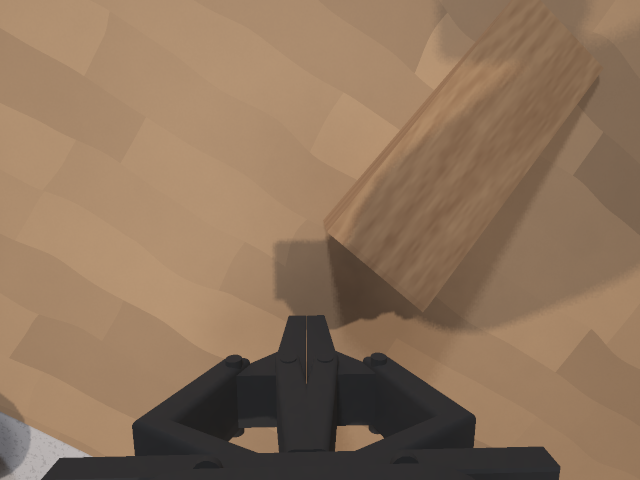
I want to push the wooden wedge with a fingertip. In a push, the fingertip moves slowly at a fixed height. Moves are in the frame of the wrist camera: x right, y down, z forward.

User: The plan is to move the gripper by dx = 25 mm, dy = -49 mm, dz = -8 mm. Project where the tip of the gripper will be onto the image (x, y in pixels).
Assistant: (374, 205)

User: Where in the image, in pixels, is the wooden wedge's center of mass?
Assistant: (439, 177)

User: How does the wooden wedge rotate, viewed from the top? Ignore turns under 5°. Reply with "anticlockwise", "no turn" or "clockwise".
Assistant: clockwise
